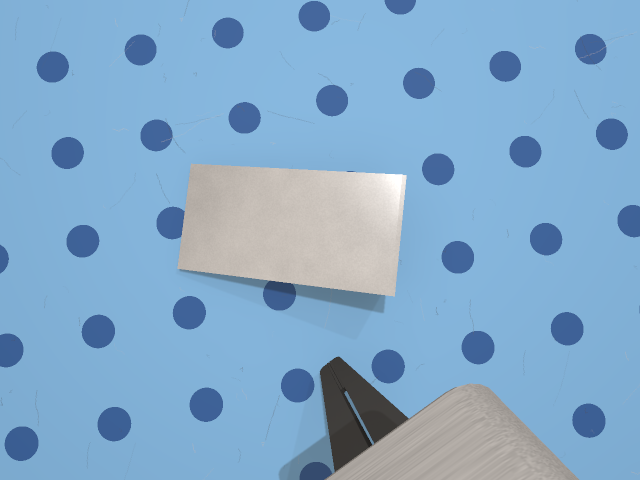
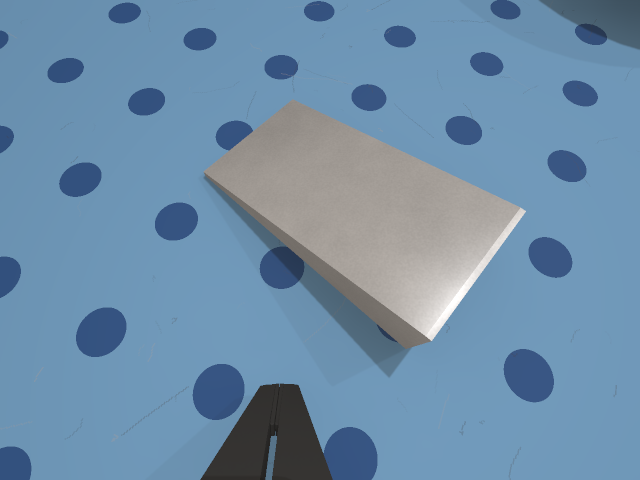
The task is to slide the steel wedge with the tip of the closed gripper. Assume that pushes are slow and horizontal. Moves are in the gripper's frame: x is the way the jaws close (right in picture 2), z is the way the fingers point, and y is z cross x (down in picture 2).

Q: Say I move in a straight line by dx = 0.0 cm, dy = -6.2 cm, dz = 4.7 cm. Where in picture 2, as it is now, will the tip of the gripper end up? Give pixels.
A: [285, 175]

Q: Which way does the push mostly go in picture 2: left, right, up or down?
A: up

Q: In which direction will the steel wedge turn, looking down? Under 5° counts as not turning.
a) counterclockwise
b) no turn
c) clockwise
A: c
